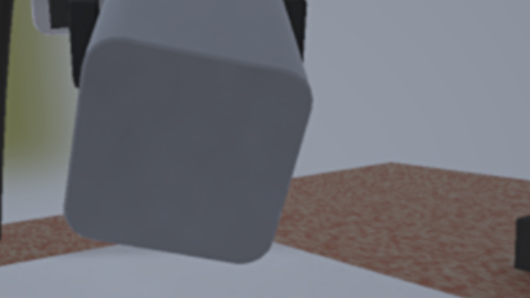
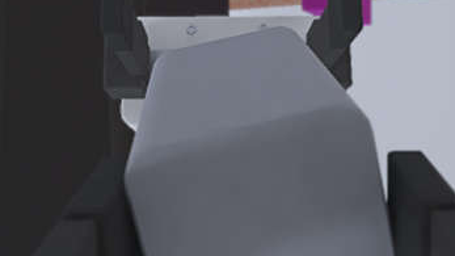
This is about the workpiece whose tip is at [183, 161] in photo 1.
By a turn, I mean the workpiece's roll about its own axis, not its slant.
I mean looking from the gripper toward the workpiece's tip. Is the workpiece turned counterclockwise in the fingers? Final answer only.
yes
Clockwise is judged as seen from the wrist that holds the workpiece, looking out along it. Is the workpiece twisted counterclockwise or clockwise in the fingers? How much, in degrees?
11° counterclockwise
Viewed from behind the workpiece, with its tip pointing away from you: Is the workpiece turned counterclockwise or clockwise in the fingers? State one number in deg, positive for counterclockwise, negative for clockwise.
+11
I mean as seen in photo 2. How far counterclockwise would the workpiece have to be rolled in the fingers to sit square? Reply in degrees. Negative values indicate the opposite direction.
-11
